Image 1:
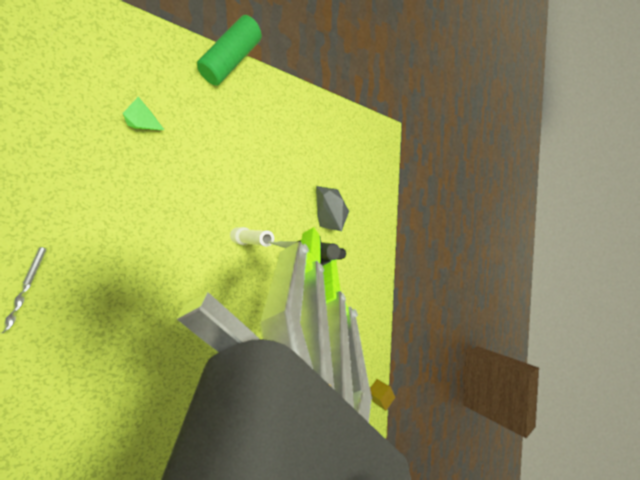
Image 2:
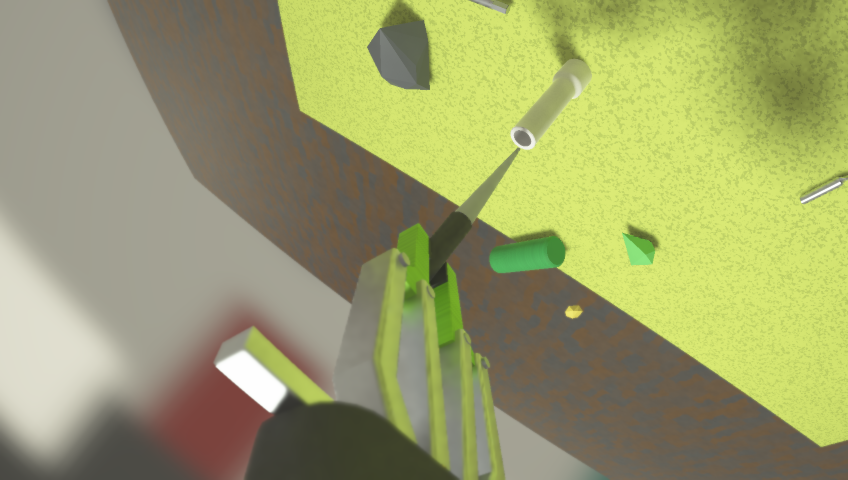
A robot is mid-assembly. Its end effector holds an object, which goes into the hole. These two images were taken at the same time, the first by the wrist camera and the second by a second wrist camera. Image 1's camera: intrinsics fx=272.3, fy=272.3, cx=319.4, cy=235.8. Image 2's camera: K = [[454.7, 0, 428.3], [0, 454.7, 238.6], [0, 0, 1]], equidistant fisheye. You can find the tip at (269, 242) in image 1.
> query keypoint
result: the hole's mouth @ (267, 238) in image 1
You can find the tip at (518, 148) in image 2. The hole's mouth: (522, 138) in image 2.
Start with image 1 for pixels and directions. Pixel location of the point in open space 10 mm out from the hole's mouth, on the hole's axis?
(271, 239)

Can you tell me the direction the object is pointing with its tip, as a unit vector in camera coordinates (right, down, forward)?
[-0.59, -0.05, 0.81]

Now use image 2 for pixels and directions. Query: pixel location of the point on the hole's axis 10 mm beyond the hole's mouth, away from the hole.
(513, 149)

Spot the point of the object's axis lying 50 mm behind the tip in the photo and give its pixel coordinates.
(466, 214)

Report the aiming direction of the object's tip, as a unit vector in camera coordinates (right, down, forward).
[0.57, -0.69, 0.44]

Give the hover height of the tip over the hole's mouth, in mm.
10.6 mm

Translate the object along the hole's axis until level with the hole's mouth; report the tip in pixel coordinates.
(528, 137)

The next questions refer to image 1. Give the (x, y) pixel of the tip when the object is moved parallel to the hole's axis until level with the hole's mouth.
(264, 241)

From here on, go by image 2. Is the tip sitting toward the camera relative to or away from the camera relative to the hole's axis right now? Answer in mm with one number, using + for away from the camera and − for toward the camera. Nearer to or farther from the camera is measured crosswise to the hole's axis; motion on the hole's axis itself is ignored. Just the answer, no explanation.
-3.6

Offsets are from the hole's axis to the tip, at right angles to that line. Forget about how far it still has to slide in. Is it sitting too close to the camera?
Yes

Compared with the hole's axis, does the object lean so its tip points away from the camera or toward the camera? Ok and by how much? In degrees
0 degrees

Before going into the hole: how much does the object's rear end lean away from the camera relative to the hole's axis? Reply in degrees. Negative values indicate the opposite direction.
0

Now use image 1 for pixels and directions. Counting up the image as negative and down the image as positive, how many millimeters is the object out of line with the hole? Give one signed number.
+3.2 mm

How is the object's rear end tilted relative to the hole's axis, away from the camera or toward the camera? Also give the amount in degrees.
toward, 1 degree

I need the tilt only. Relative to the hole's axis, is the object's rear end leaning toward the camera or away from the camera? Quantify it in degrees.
toward, 1 degree
